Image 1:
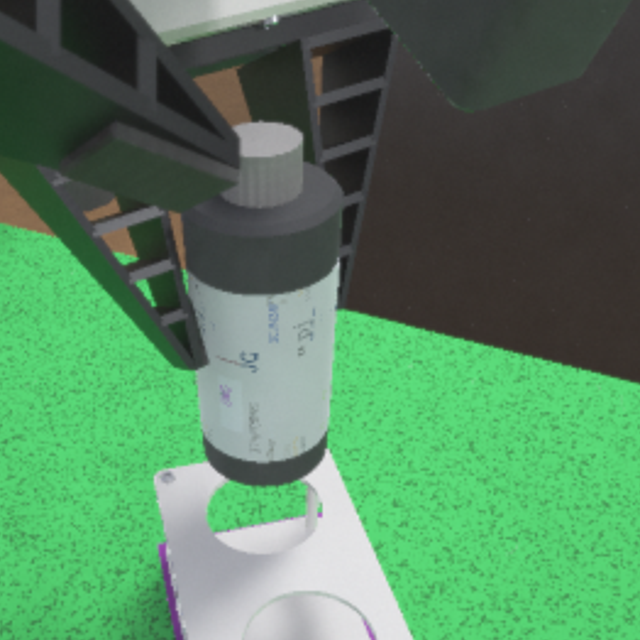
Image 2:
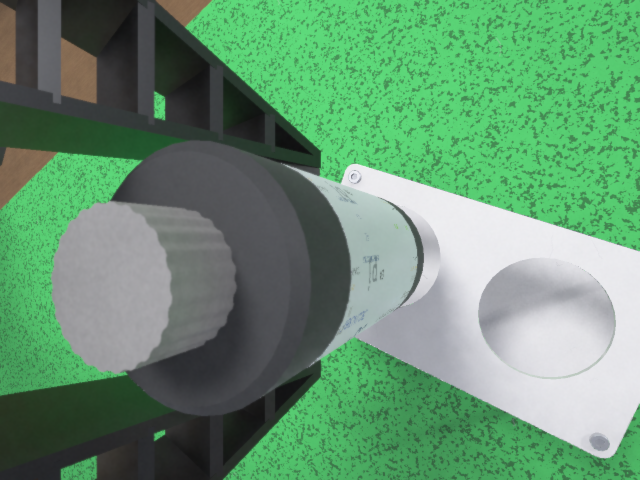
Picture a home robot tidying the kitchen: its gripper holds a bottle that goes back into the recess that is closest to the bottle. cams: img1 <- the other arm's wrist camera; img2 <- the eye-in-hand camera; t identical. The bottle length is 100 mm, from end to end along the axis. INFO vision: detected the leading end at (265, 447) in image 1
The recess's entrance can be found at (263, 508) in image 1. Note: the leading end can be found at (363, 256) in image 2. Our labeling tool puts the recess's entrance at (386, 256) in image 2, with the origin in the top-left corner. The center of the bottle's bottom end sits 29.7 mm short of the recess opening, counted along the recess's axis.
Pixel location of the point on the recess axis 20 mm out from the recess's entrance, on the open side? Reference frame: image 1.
(263, 469)

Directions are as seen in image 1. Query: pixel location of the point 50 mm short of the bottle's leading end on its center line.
(262, 319)

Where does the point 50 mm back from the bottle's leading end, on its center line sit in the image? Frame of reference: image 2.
(297, 264)

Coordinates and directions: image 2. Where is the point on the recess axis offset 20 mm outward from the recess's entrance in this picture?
(372, 258)

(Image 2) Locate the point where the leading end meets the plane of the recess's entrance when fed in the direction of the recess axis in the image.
(386, 253)

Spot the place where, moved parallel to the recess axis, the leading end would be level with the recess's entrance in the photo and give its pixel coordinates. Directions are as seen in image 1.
(266, 507)

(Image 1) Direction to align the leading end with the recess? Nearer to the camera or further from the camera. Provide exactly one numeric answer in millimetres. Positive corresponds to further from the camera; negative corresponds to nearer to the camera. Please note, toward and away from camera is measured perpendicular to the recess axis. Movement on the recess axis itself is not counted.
-0.7

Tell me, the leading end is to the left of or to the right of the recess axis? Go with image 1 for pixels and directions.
right
